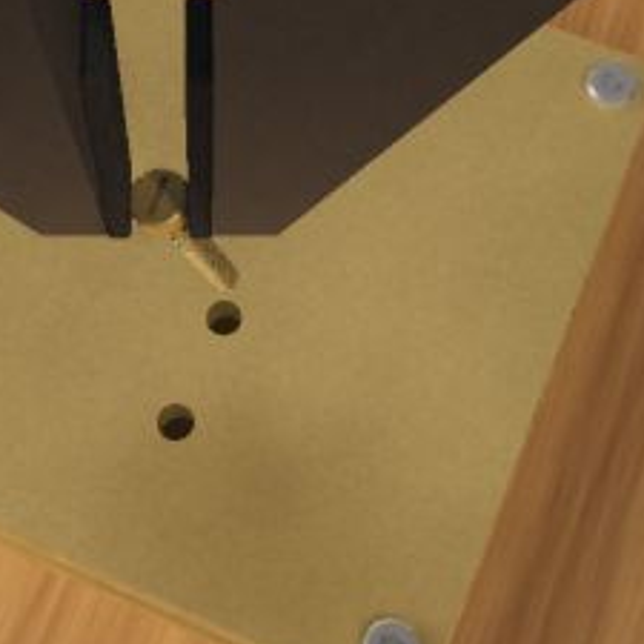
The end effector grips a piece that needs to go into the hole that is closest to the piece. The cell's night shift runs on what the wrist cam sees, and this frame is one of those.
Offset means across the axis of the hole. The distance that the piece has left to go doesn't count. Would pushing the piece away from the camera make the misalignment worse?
No

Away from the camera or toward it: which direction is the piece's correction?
Away from the camera.

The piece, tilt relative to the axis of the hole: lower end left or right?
Right

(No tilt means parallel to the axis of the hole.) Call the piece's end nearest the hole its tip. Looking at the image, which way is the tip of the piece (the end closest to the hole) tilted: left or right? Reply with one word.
right

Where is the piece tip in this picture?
(225, 278)

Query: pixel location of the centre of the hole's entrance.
(223, 317)

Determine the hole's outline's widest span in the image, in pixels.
37 px

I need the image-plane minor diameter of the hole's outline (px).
35 px

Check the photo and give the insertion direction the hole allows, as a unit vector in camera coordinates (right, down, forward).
[0.06, 0.40, 0.91]

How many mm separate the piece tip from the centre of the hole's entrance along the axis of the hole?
25 mm

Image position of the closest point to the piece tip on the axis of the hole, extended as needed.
(210, 241)

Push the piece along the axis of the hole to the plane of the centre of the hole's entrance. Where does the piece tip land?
(236, 351)

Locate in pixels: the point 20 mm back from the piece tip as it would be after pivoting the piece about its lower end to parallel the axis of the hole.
(213, 202)
